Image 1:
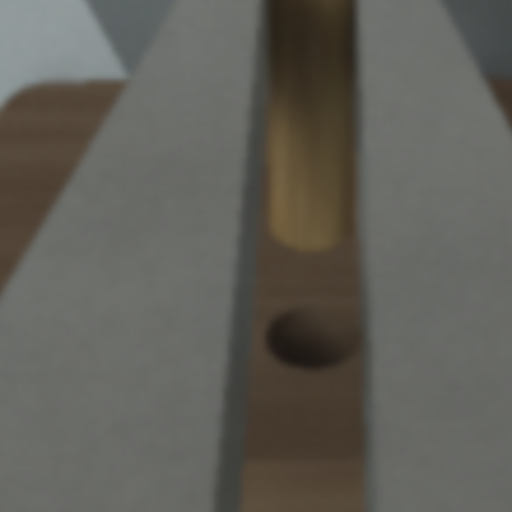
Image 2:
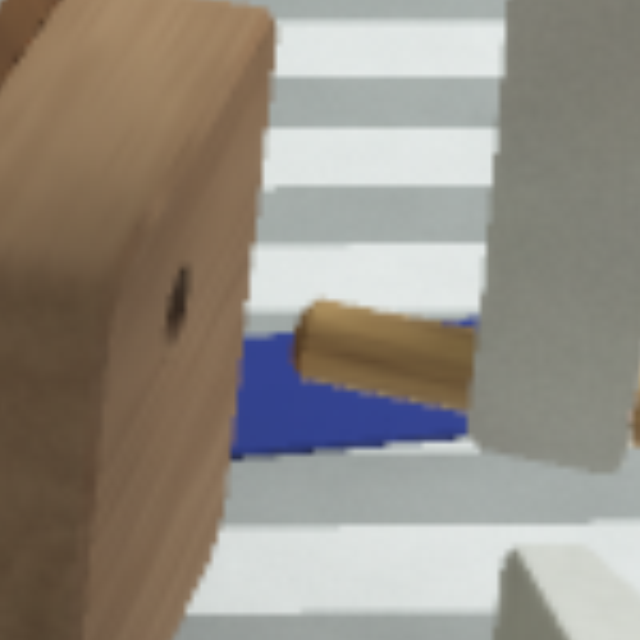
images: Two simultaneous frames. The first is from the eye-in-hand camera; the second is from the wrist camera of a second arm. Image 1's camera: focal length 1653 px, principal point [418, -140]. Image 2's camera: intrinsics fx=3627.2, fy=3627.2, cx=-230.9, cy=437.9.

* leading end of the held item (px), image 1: [312, 234]
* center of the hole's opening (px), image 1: [313, 336]
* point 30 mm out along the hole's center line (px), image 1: [312, 55]
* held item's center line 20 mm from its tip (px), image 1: [311, 40]
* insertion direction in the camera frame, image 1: [-0.02, 0.92, 0.39]
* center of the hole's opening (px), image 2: [176, 313]
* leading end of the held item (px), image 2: [298, 336]
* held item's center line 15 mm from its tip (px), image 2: [460, 368]
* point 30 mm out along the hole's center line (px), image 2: [499, 377]
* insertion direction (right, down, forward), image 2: [-0.94, -0.20, 0.27]
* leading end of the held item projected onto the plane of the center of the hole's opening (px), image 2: [176, 312]
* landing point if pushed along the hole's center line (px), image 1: [312, 337]
